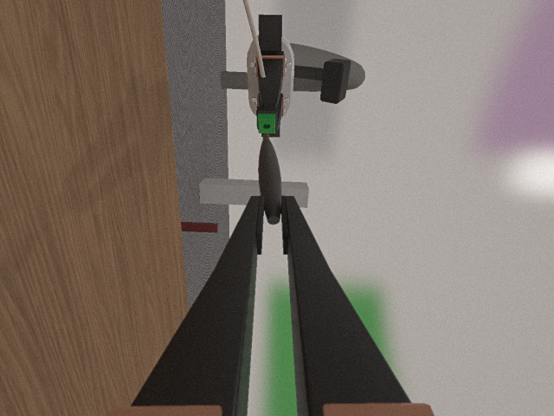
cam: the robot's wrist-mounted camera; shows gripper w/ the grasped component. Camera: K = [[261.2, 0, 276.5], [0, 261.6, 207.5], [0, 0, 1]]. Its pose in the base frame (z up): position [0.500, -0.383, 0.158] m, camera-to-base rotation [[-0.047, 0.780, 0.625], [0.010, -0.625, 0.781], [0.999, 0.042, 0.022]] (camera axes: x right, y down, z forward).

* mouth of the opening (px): (266, 126)
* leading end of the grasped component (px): (265, 135)
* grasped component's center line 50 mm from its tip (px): (269, 180)
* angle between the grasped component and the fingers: 12°
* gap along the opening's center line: 10.7 mm
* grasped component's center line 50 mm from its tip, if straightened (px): (263, 175)
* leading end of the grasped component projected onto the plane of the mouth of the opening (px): (266, 129)
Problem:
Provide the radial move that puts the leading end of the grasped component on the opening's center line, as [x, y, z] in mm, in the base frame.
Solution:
[-2.1, 0.0, 0.4]
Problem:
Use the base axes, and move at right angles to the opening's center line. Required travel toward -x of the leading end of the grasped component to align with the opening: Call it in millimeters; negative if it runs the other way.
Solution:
2.1
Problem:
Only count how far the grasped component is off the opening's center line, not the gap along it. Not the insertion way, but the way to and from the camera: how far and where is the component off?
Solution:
2.1 mm too far from the camera
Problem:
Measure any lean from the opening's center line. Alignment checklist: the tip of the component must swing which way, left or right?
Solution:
right
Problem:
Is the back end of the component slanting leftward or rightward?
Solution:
It slants rightward.
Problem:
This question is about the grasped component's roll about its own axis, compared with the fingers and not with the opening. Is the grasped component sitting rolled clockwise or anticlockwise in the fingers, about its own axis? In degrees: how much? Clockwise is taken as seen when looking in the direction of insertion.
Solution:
Unclear from this view: somewhere between 2° clockwise and 37° anticlockwise. I'd look again from closer, or from another side.
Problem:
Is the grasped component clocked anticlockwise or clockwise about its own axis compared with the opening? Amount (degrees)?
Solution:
Can't tell exactly from this view: somewhere between 2° anticlockwise and 42° anticlockwise. A closer look or another angle would help.
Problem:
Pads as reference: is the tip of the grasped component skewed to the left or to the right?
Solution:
left
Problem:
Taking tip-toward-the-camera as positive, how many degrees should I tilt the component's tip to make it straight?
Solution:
-3 degrees
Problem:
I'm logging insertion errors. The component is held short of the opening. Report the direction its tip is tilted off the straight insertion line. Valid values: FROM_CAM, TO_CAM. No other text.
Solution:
TO_CAM
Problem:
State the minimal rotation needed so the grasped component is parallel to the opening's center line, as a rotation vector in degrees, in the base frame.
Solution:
[4, 0, -3]
